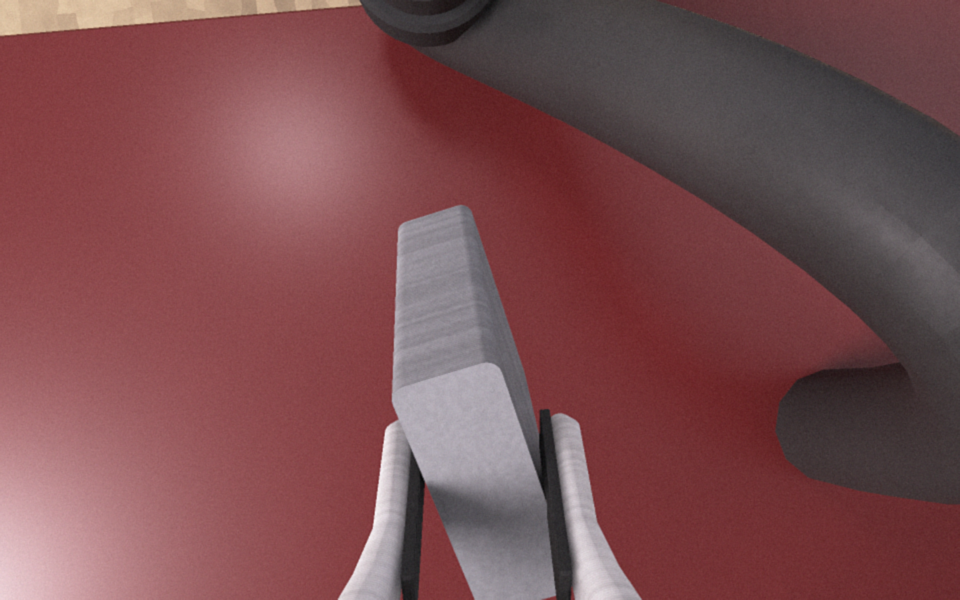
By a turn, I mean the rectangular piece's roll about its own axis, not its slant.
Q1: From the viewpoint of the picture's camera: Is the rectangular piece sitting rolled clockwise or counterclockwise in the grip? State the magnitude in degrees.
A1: counterclockwise, 15.6 degrees
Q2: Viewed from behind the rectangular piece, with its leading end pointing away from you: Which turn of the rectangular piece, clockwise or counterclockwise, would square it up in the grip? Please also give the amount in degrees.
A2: clockwise, 15.6 degrees
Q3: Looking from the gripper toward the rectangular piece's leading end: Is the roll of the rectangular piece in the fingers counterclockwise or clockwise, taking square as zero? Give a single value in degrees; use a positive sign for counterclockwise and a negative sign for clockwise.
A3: +15.6
